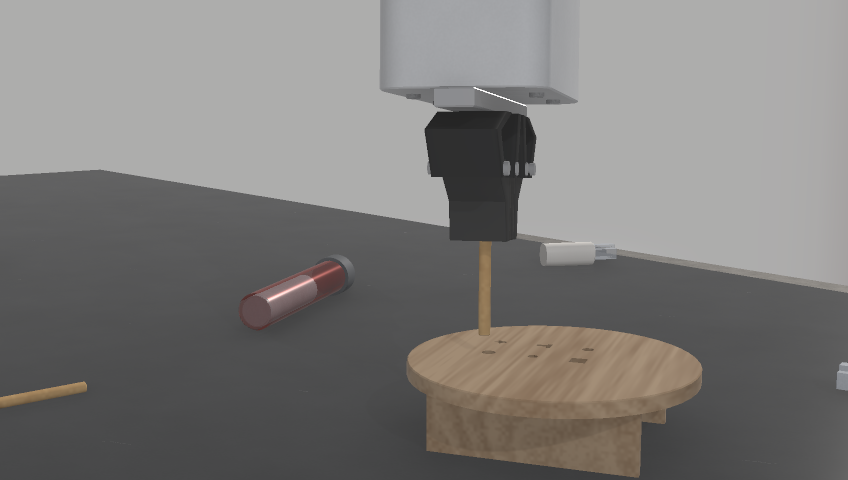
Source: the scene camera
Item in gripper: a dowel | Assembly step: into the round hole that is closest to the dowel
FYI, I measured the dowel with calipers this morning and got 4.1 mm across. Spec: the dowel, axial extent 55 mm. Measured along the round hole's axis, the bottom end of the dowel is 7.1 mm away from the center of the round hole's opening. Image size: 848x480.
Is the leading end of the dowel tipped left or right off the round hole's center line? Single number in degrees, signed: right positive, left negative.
-0.1
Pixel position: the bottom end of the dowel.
[484, 335]
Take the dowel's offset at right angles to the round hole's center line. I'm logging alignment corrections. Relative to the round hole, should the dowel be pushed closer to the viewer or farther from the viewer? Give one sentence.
It should be pushed farther from the viewer.
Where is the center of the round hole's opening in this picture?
[488, 352]
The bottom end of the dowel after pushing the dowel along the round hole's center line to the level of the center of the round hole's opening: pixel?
[484, 355]
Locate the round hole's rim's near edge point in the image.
[488, 353]
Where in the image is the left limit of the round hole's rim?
[481, 352]
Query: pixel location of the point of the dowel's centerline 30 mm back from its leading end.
[485, 248]
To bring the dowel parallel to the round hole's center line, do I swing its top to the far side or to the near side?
Near side
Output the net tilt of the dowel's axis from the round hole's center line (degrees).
5.5°
